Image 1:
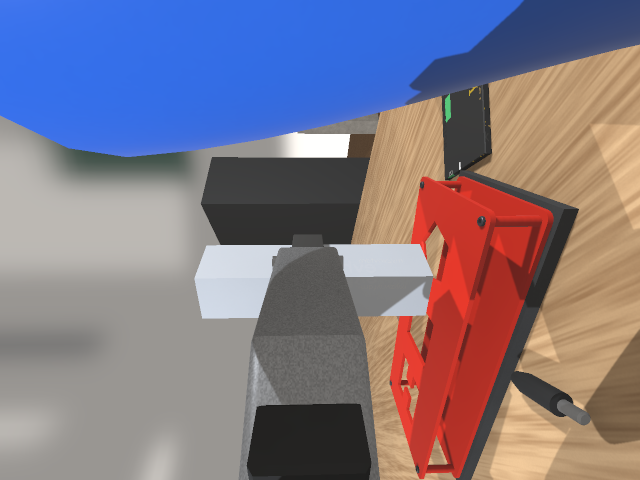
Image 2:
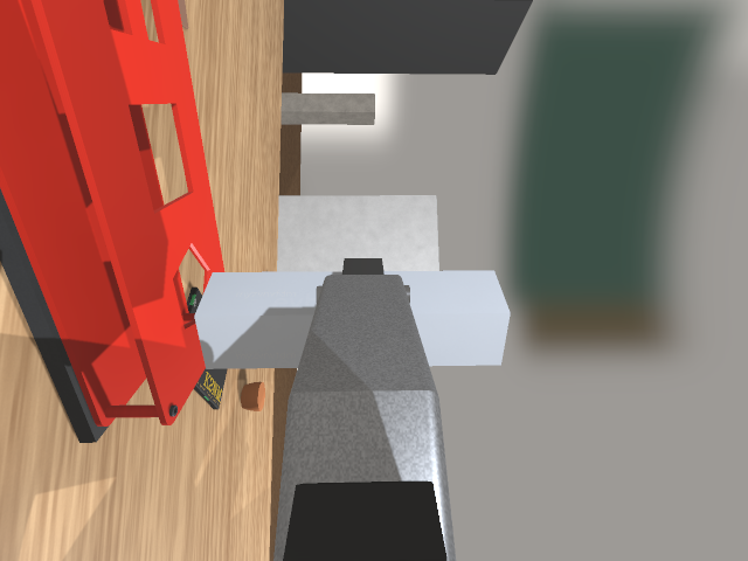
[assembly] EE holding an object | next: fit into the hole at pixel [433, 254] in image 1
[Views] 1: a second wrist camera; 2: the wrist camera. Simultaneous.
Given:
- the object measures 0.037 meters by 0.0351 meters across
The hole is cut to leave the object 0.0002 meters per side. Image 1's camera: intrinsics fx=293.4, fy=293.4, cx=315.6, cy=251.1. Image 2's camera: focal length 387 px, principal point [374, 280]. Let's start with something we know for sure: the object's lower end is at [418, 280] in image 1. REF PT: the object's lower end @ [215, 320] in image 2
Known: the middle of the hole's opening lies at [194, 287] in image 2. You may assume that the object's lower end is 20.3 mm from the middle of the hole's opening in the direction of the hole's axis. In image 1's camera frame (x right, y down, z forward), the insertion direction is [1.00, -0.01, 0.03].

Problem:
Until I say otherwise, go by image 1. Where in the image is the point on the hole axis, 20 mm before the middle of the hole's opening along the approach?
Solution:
[401, 254]
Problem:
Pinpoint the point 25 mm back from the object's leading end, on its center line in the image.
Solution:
[371, 280]
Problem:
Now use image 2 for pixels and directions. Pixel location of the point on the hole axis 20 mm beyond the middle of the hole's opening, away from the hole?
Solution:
[237, 287]
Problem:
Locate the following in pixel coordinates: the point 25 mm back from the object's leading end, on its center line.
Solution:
[278, 320]
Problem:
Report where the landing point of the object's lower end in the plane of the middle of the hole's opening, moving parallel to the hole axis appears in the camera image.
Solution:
[163, 321]
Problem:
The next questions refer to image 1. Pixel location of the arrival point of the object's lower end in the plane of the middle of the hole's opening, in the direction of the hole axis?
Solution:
[455, 279]
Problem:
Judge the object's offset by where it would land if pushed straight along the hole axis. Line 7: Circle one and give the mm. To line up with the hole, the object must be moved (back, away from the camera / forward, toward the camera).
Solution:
Back, away from the camera, 27.2 mm
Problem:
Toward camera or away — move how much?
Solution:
27.2 mm away from the camera.
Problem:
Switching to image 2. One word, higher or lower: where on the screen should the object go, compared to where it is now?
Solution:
higher
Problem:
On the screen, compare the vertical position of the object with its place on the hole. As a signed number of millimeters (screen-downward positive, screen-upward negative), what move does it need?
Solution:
-14.4 mm
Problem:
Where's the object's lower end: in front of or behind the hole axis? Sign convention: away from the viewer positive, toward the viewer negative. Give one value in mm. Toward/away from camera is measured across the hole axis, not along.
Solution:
-27.5
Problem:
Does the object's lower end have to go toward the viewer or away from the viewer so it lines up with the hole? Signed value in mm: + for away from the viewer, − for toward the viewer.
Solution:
+27.5
